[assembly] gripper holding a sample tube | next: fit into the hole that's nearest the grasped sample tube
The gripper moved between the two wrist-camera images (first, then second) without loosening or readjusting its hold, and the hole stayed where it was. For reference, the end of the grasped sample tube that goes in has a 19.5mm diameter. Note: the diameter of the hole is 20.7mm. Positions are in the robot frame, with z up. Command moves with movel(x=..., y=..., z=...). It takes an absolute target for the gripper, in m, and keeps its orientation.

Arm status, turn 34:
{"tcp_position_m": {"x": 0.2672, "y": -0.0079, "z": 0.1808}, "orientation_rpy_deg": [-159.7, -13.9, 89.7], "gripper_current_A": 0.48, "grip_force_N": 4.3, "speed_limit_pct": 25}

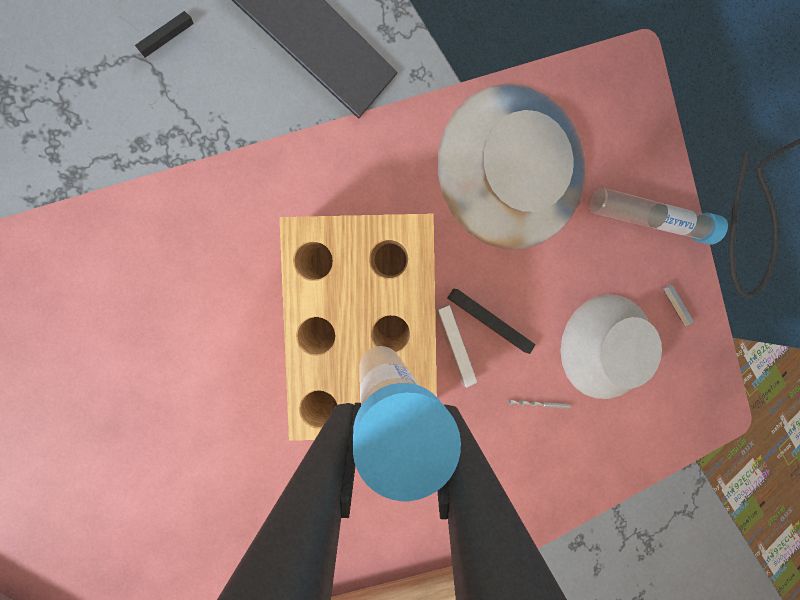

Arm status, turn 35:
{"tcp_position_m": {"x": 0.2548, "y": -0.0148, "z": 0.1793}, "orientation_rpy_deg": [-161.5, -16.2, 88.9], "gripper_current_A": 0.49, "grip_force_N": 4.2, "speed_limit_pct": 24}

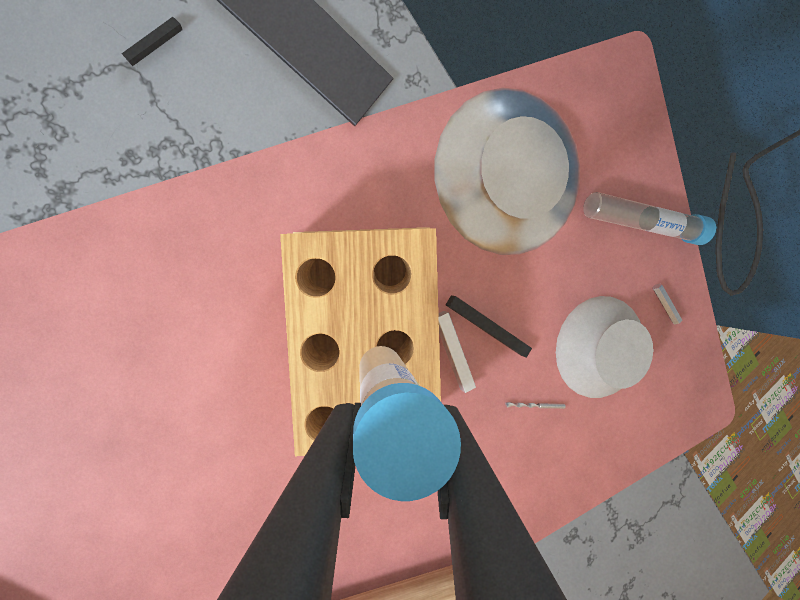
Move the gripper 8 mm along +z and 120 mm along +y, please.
movel(x=0.2548, y=0.1052, z=0.1873)
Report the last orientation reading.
[-161.5, -16.2, 88.9]
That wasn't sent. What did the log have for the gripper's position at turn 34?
{"x": 0.2672, "y": -0.0079, "z": 0.1808}
